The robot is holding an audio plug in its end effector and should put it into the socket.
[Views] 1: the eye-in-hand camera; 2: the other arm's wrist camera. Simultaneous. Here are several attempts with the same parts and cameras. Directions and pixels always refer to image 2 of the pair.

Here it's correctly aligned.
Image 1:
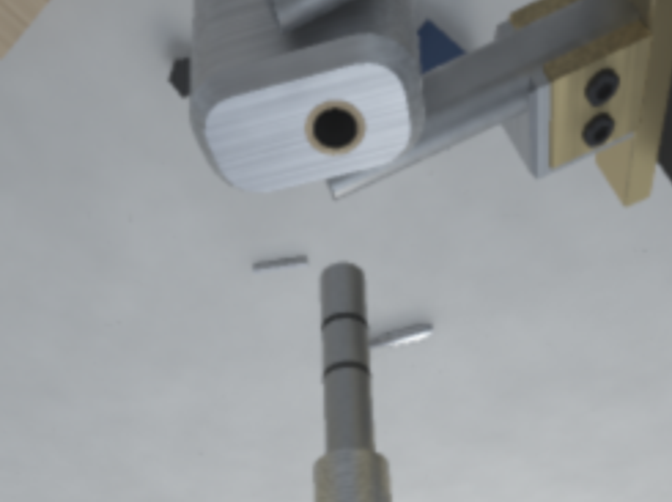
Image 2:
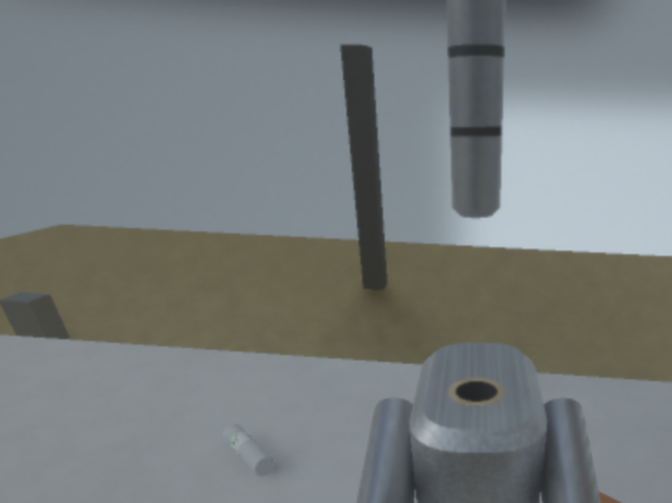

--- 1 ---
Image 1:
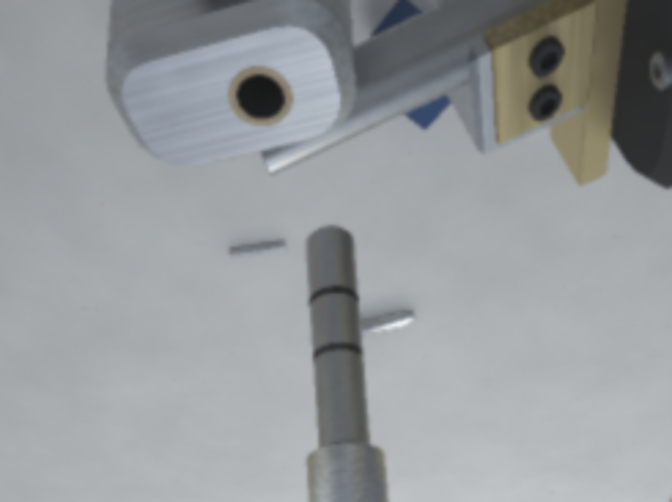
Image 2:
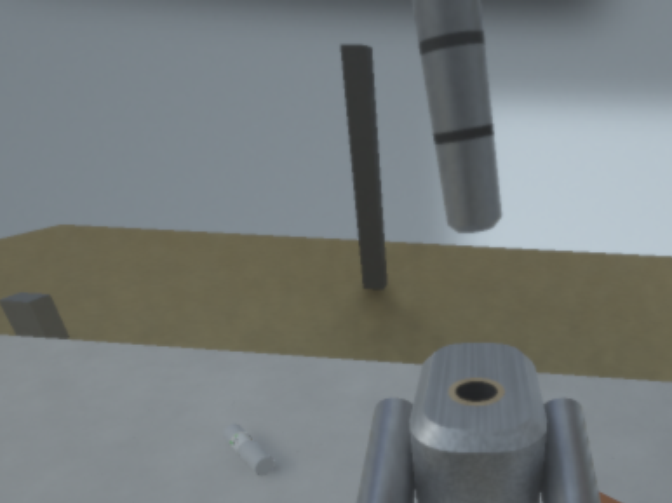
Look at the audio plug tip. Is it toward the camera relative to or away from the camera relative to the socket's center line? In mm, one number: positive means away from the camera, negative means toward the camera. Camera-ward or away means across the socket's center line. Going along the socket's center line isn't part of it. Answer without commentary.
-9

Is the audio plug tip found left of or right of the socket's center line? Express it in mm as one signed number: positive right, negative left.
0

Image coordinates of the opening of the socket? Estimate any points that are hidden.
[476, 391]

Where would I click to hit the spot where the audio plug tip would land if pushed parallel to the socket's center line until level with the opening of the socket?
[476, 422]

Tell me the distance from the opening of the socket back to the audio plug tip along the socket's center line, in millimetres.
27

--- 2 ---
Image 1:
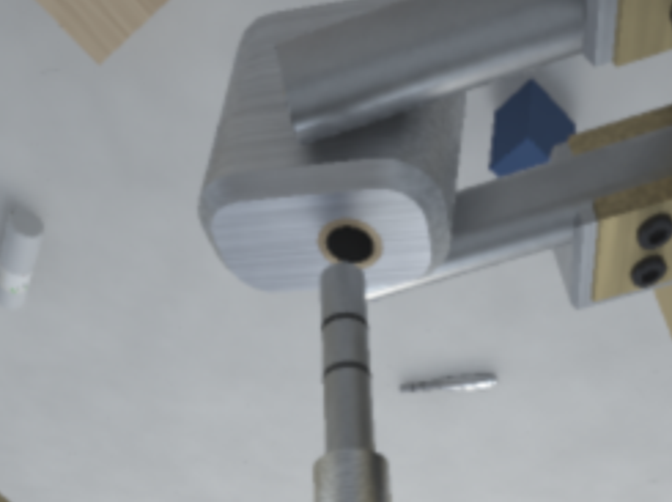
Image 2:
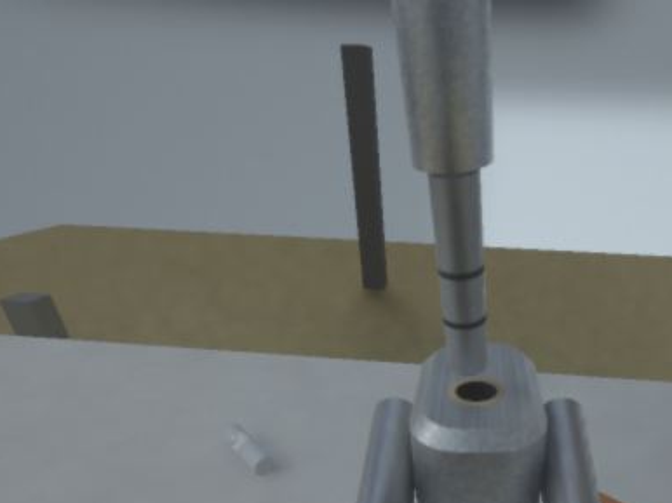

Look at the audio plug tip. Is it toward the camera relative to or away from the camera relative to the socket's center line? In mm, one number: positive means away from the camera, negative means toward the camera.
1

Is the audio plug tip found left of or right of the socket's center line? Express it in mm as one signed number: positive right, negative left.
-1

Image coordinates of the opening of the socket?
[476, 391]

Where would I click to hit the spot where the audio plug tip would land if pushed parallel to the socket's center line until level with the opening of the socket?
[468, 388]

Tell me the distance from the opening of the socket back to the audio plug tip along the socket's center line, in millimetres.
4

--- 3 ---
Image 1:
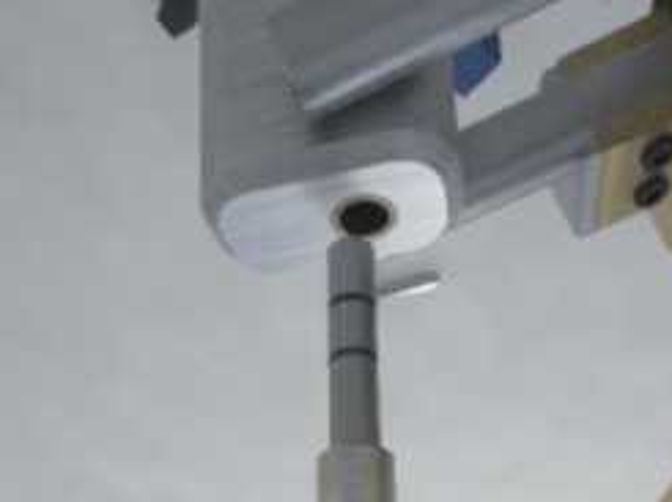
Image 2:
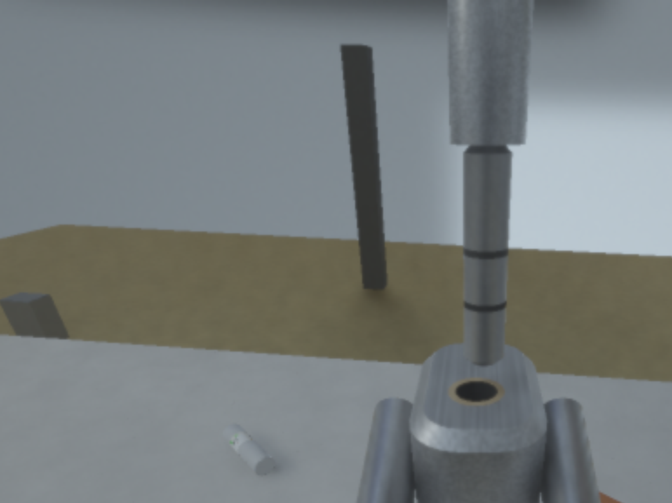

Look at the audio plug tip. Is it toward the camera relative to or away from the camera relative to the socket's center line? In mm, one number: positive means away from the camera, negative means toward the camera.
2

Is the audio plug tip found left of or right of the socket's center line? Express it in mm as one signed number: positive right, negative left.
1

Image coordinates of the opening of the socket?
[476, 391]

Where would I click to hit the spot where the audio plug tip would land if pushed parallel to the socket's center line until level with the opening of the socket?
[483, 386]

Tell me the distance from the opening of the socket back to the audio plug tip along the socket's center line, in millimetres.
5
